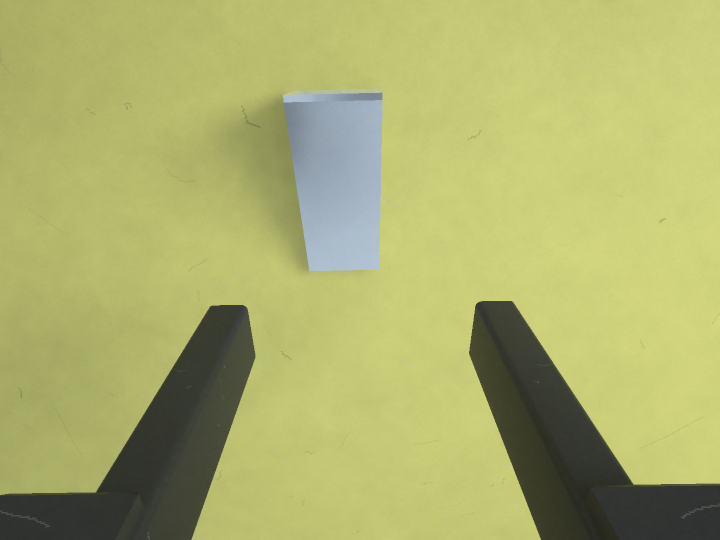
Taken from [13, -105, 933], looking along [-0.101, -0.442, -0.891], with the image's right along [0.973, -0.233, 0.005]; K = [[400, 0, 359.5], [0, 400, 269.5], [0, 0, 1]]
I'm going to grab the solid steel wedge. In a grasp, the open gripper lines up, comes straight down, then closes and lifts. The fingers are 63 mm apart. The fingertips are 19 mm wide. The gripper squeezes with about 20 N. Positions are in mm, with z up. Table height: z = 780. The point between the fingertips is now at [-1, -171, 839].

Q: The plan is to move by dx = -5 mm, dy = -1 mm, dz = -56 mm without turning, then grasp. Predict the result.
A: It's held firmly, and lifts cleanly.

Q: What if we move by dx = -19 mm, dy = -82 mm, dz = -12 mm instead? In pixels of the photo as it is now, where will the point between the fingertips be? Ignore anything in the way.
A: [363, 483]

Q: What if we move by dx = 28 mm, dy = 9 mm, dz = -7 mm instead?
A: [450, 273]

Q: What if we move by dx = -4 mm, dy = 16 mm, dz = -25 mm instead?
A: [337, 249]

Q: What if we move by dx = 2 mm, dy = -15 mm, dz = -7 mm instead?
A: [378, 354]

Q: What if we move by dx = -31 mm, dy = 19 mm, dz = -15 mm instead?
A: [249, 273]

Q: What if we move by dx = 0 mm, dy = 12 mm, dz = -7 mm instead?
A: [352, 284]

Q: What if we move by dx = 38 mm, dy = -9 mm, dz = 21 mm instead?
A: [524, 383]

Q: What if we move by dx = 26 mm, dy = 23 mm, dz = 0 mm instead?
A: [440, 238]
